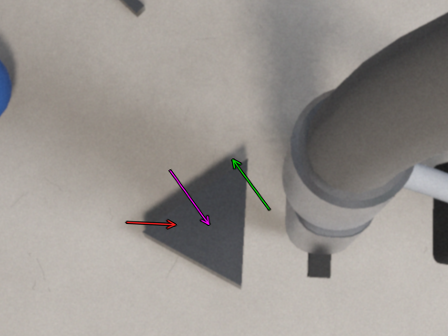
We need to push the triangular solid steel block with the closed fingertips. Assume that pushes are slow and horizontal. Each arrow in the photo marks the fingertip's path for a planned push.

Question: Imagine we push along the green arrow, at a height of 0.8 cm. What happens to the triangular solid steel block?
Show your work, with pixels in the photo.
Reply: The push goes from (269, 209) to (233, 160).
In the photo, it goes mostly up.
The center of mass is at (210, 227).
The push's line passes right of the center of mass.
Pushing up, right of the center of mass, turns it counterclockwise.
Answer: It slides, and turns counterclockwise by about 15° (seen from above).
